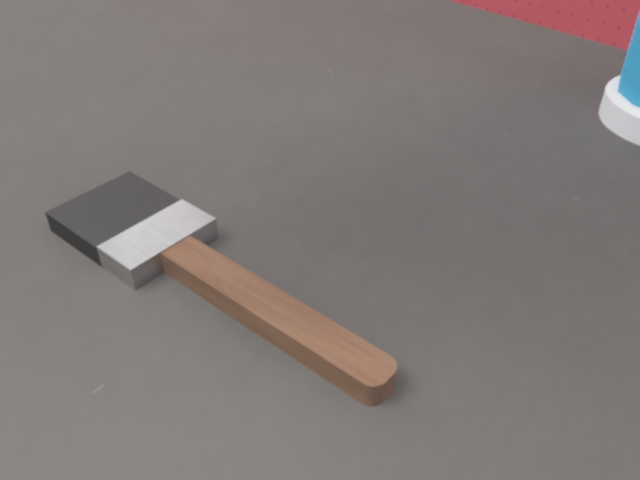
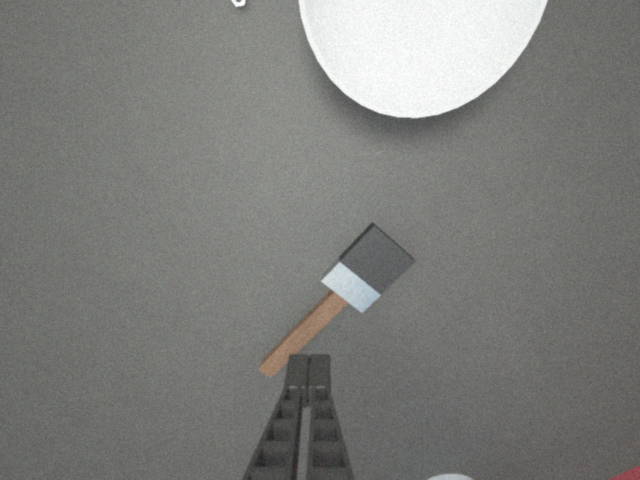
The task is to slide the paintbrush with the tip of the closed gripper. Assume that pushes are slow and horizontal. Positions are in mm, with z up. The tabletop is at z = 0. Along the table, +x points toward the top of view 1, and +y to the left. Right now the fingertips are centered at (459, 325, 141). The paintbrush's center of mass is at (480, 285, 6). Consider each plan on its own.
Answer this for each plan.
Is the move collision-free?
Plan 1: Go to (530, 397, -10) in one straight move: No
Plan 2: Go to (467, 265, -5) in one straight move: No
